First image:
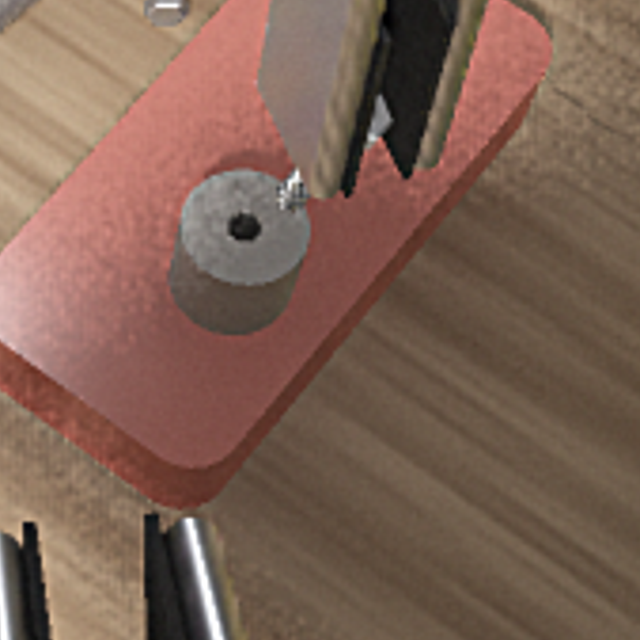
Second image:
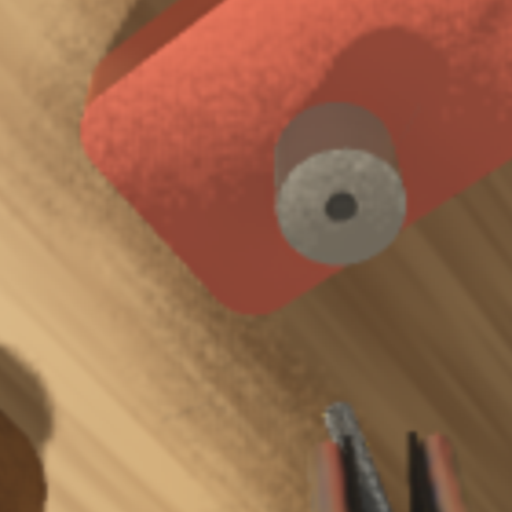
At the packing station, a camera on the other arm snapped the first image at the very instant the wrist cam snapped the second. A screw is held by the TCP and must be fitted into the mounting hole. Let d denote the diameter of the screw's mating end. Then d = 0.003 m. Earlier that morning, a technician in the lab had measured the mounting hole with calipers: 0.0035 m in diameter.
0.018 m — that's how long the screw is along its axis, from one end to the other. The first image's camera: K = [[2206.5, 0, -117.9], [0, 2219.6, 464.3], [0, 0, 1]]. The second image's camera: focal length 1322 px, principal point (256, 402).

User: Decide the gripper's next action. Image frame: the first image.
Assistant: Swing the screw's tail end 13 degrees to the left, pivoting on its leading end. Move the screw 4 mm to the left and 9 mm further from the camera. Then guide it straight in.
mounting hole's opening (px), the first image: (244, 226)
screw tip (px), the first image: (290, 196)
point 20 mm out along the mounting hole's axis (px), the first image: (271, 126)
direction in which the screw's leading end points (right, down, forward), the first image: [-0.20, 0.30, 0.93]
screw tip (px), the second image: (338, 412)
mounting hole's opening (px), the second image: (341, 208)
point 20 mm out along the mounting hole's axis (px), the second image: (356, 308)
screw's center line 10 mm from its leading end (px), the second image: (365, 487)
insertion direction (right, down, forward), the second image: [-0.02, -0.59, 0.81]
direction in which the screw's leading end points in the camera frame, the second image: [-0.21, -0.68, 0.71]
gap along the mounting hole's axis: 23 mm
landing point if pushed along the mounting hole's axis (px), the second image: (323, 286)
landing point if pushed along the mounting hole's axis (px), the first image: (256, 309)
